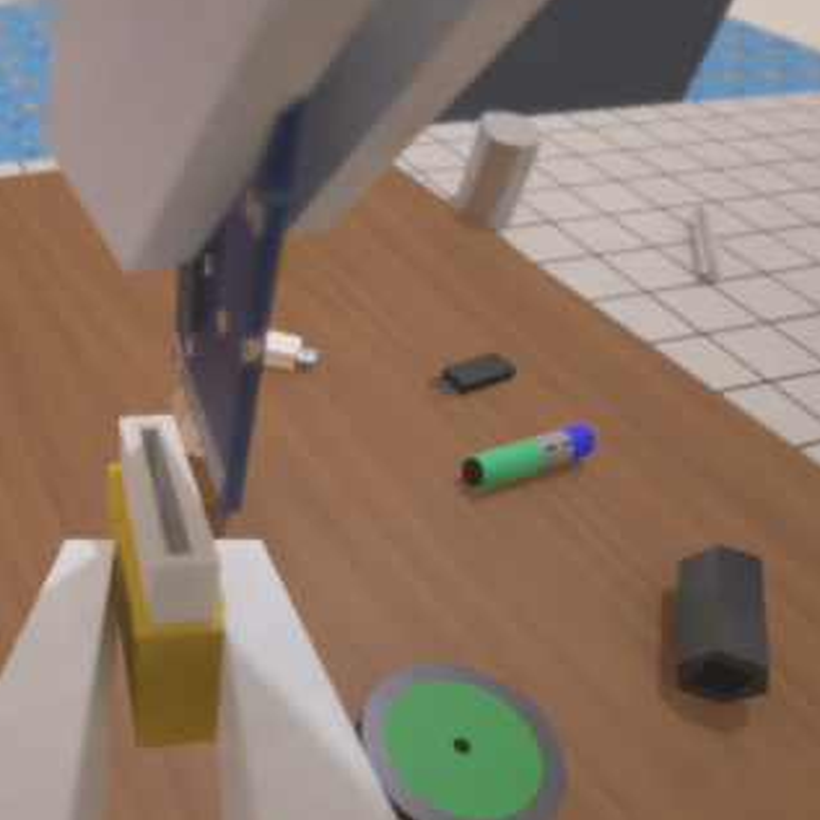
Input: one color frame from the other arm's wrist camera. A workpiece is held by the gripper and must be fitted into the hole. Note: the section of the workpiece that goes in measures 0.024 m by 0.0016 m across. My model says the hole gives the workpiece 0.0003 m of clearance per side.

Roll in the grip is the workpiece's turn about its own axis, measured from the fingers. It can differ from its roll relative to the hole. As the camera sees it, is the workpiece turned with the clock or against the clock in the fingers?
with
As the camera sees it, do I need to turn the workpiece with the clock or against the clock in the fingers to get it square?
against
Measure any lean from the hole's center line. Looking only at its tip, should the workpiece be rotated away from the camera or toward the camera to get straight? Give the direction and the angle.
Toward the camera, 10°
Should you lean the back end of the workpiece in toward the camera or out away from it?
away
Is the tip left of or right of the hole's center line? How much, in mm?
right, 3.9 mm
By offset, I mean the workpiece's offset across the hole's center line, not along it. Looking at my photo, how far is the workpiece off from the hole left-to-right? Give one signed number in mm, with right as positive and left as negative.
+3.9 mm
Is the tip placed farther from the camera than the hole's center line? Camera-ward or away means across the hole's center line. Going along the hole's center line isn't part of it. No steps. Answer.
yes
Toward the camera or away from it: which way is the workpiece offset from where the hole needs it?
Away
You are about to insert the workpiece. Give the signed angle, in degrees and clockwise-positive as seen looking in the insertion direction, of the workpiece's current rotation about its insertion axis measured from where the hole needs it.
-2°
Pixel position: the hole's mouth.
(163, 480)
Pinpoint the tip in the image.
(203, 430)
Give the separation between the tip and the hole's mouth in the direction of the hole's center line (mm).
5.5 mm
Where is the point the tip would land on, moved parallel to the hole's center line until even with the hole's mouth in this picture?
(200, 477)
